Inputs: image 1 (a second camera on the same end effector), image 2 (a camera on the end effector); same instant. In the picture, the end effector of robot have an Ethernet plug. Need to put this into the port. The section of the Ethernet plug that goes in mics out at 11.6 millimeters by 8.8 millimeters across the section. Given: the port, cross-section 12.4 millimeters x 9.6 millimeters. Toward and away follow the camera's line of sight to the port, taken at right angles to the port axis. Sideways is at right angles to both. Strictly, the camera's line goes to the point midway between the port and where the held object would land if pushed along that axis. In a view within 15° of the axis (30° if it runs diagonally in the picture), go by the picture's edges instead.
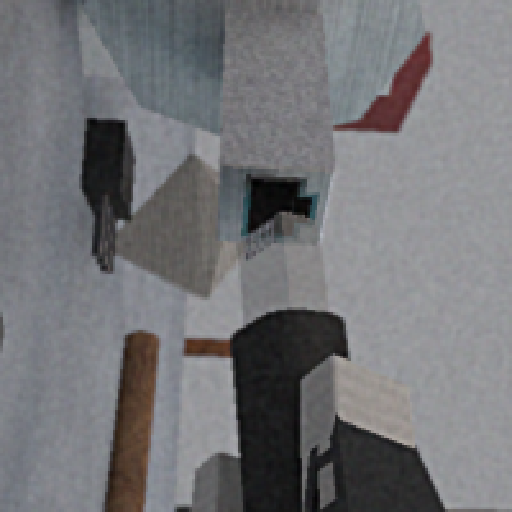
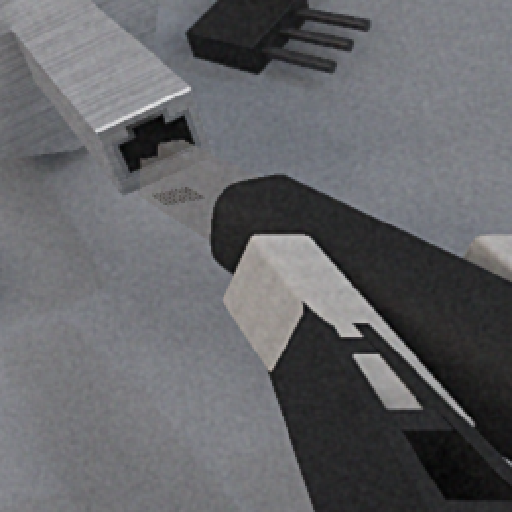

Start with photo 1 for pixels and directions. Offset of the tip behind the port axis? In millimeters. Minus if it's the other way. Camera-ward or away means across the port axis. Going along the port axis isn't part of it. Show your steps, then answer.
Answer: Photo 1: tip at [276, 230], port at [272, 208]
Photo 2: tip at [167, 171], port at [156, 144]
Let g be the gap along the axis, d the offset away from photo 1's camera, and s the offset to the right in photo 1
s ≈ 0.5 mm
In photo 1 it looks 3.3 mm out along the axis: 0.74 g + 0.67 d = 3.3
In photo 2 it looks -1.7 mm across the axis (right is positive): 0.98 d + 0.17 s = -1.7
Solving: g = 6.1 mm, d = -1.8 mm
Final answer: -1.8
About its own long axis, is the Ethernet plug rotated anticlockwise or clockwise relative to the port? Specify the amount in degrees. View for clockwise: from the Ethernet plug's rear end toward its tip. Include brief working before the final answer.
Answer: Across its tip, its midline runs from [251, 225] to [300, 235]
Matched to the port, that would run from [246, 232] to [305, 229]
So it's rolled about 29° clockwise
Final answer: clockwise, 29 deg
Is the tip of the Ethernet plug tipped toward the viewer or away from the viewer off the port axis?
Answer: toward
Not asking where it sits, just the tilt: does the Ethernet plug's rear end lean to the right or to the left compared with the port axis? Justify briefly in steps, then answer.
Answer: Tip at [276, 230]
30 mm back along its center line: [297, 433]
If it were straight, that would be at [279, 412]
The difference has a component of 19.0 px to the right
At about 7.69 px/mm, that's 19.0 / 7.69 = 2.5 mm
Its rear end leans asin(2.5 / 30) = 5° that way, so its tip points to the left
Final answer: right
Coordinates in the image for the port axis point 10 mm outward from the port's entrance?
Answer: [273, 258]
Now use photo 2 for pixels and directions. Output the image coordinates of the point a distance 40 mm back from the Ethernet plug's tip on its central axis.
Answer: [467, 341]
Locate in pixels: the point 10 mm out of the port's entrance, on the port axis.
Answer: [193, 183]
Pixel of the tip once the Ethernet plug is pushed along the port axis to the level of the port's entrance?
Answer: [146, 148]
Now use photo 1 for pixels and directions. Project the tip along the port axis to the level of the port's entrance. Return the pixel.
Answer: [275, 200]
